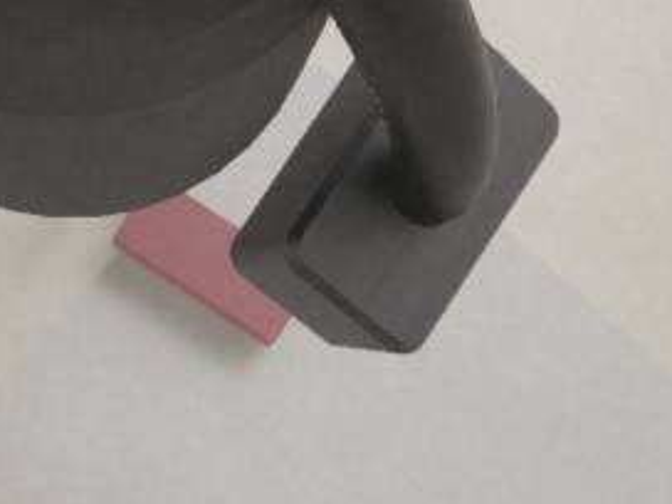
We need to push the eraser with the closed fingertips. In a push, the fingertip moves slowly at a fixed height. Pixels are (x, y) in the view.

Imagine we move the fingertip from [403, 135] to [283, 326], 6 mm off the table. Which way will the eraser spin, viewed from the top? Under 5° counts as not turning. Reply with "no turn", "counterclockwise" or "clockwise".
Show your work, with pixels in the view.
In the view, it goes mostly down.
The center of mass is at [212, 261].
The push's line passes right of the center of mass.
Pushing down, right of the center of mass, turns it clockwise.
Answer: clockwise
